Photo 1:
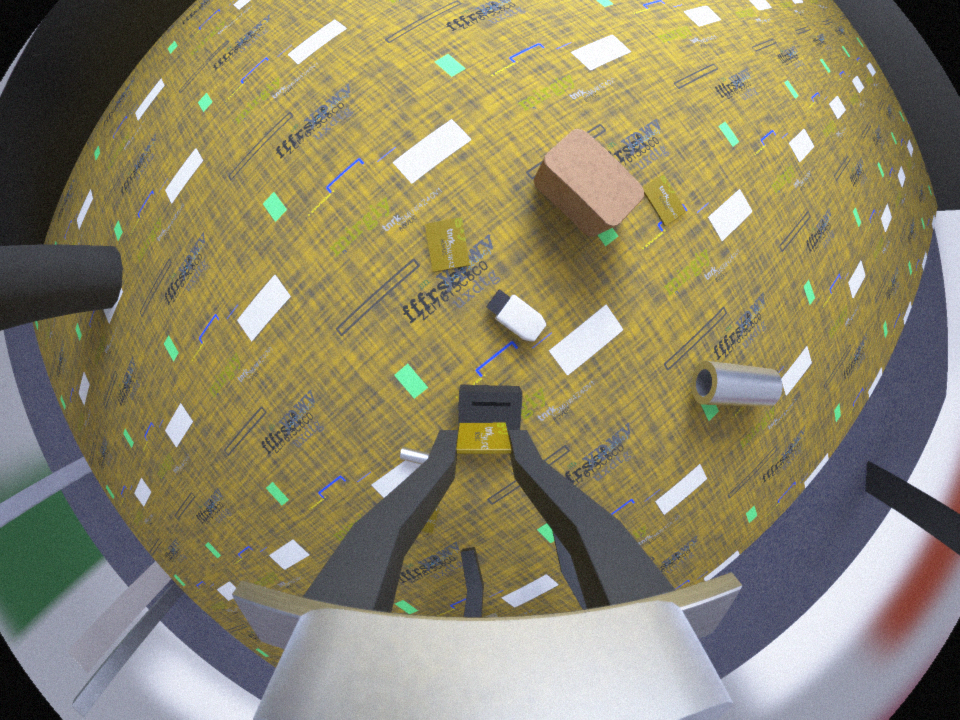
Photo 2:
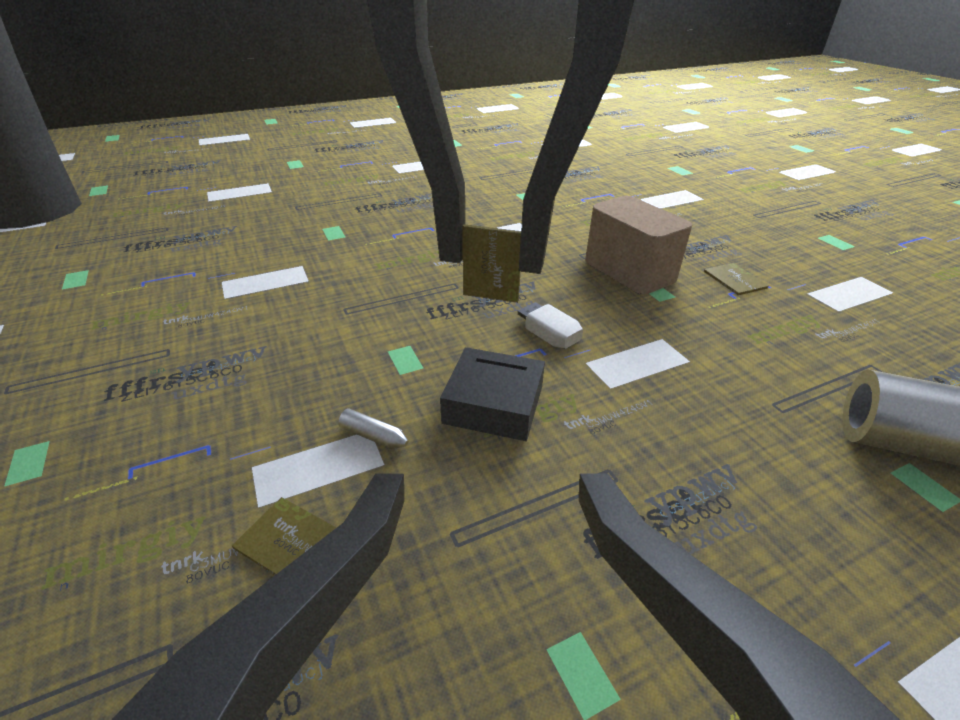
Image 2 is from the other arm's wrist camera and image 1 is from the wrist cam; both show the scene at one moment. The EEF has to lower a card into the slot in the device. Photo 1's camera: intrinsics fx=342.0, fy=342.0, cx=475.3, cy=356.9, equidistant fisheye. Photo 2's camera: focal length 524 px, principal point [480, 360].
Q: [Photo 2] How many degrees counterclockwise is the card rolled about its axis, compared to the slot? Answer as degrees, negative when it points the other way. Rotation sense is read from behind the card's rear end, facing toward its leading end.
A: 2
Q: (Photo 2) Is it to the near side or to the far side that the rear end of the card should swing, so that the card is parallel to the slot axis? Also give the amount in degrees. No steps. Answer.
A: 1° to the far side
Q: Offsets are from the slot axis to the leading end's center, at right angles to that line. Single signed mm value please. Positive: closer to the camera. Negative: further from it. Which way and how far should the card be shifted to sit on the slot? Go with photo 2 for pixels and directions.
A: 1
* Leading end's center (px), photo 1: [482, 424]
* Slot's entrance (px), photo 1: [490, 404]
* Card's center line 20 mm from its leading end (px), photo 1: [483, 440]
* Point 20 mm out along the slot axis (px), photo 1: [492, 415]
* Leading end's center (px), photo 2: [490, 297]
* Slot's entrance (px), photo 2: [501, 364]
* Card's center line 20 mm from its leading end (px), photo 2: [491, 256]
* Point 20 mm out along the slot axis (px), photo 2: [502, 329]
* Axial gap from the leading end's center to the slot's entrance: 35 mm
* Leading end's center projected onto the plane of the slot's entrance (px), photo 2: [489, 361]
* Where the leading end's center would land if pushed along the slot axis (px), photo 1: [481, 403]
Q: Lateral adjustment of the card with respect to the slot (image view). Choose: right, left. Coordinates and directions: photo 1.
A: Right
